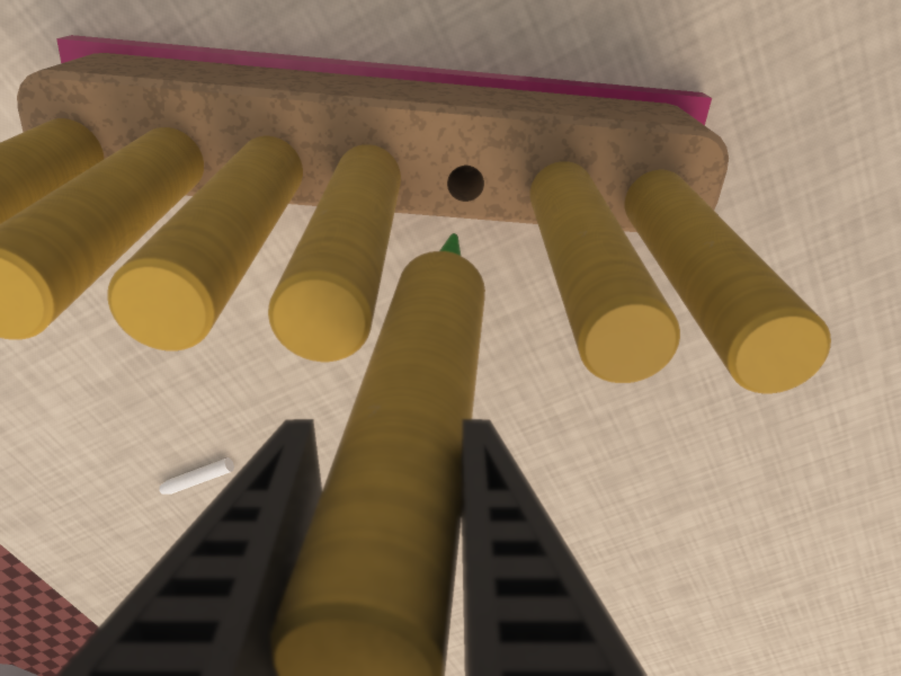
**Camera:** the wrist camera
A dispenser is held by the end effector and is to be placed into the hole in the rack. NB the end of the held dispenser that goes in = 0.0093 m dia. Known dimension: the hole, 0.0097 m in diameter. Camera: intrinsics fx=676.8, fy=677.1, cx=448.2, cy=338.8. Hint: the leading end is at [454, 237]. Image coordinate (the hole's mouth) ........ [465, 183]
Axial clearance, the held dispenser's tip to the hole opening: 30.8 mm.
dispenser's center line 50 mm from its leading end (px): [426, 355]
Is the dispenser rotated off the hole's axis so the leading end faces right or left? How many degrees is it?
right, 5 degrees
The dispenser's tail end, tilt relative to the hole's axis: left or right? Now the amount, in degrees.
left, 5 degrees
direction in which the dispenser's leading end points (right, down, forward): [0.09, -0.51, 0.86]
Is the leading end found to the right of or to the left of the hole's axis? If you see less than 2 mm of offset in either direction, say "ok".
left
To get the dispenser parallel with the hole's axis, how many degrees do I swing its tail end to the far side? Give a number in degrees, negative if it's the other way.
0
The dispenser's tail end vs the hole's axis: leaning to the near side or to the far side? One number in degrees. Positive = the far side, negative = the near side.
0
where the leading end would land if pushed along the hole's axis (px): [453, 193]
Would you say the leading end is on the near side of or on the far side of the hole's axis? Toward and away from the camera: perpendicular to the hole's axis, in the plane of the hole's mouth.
far side
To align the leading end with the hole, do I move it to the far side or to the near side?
near side
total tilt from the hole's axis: 5 degrees
